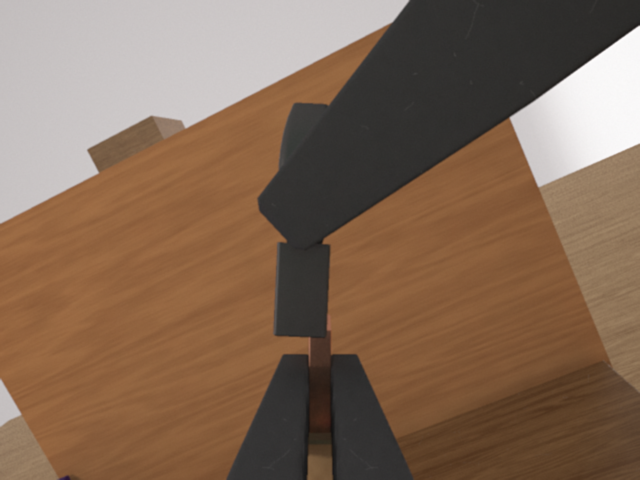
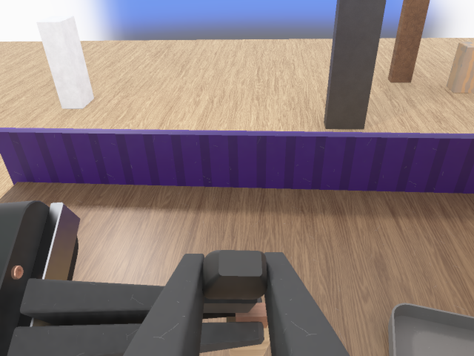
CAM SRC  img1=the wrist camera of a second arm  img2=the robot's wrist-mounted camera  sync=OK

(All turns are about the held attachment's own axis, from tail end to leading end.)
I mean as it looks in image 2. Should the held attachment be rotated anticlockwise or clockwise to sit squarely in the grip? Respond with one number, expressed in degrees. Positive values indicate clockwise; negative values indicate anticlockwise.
0
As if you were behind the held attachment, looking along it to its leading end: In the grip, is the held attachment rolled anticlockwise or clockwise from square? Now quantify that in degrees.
0°
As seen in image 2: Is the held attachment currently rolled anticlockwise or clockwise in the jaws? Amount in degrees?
0°
